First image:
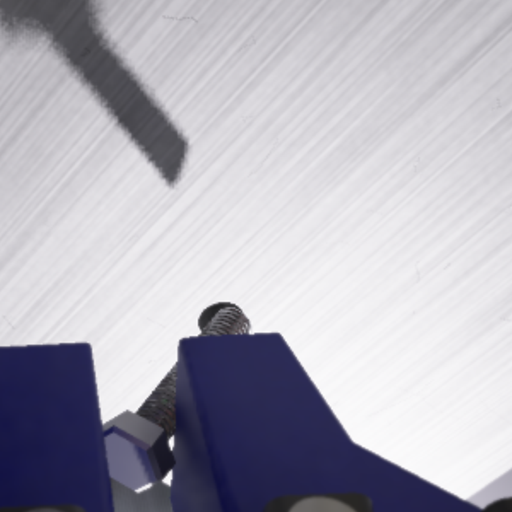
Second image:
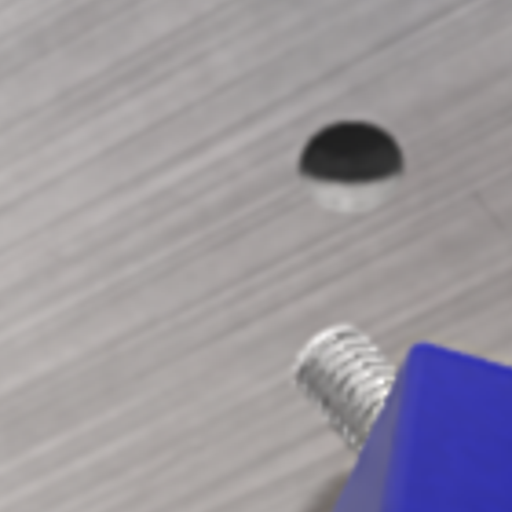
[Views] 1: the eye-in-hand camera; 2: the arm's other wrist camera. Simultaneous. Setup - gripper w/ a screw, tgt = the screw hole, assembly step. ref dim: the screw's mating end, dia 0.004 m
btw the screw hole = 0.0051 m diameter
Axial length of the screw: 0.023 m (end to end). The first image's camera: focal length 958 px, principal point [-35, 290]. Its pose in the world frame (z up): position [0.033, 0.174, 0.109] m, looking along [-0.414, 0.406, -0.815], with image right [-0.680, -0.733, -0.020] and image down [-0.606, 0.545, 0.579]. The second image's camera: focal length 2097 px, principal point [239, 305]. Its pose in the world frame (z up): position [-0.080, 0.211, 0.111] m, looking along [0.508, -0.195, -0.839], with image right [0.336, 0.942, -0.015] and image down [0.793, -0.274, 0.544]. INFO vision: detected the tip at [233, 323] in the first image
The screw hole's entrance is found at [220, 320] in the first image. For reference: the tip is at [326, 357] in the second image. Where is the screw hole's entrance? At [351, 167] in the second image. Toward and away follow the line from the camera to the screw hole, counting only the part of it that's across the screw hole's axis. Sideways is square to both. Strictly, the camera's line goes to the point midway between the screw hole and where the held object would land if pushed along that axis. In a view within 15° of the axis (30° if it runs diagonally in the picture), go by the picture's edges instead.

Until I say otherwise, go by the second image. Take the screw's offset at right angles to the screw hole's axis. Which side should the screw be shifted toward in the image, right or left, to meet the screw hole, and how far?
Right, 1.6 mm
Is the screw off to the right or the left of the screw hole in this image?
The left
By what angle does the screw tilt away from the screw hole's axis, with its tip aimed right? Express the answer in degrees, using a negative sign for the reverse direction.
-32
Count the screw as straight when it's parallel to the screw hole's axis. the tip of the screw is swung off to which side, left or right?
left
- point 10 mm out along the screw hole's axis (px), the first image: [240, 379]
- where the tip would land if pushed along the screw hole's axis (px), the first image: [218, 278]
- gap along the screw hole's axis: 7.9 mm
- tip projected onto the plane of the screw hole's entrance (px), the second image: [323, 266]
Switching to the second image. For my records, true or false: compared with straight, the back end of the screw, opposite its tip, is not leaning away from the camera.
False
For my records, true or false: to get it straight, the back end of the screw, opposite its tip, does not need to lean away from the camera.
True
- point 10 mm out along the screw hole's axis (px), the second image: [358, 278]
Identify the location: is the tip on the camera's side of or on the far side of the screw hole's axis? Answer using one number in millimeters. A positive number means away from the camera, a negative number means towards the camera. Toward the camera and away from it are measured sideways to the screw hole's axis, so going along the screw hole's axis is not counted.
5.5
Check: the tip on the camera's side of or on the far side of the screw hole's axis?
far side
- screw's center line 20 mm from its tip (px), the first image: [140, 441]
